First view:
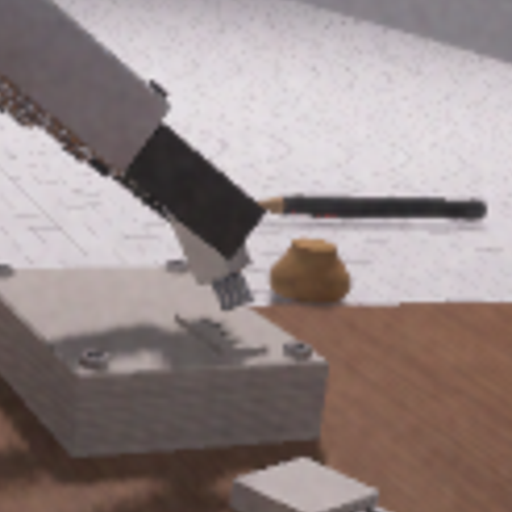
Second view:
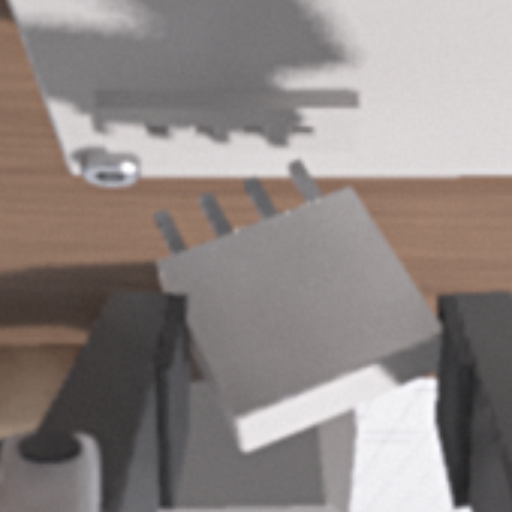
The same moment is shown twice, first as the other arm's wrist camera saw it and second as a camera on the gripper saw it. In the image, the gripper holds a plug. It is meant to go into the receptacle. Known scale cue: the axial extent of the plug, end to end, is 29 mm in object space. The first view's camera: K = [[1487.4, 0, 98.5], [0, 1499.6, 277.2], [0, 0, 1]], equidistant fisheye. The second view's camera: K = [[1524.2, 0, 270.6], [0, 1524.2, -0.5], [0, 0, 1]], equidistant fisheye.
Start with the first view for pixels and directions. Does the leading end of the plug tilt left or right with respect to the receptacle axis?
Right
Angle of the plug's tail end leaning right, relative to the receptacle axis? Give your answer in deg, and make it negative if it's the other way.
-30
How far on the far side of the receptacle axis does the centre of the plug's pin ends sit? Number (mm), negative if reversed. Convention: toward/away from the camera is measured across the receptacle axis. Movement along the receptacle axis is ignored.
1.7
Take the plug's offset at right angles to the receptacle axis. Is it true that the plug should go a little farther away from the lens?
No
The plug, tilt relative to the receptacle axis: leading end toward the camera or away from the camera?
Toward
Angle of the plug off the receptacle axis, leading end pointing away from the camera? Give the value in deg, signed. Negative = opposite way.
-13
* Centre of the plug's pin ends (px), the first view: (238, 307)
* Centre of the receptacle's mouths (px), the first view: (220, 329)
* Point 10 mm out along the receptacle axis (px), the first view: (225, 287)
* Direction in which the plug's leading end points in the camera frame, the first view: [0.40, 0.92, -0.01]
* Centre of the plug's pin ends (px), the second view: (228, 190)
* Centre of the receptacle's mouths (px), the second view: (228, 131)
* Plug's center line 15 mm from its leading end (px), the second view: (285, 290)
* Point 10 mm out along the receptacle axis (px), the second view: (226, 221)
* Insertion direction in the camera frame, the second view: [0.01, -0.88, 0.47]
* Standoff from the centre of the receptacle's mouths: 5.1 mm
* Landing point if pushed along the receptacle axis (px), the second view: (229, 145)
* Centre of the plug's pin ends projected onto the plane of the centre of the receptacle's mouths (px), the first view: (236, 328)
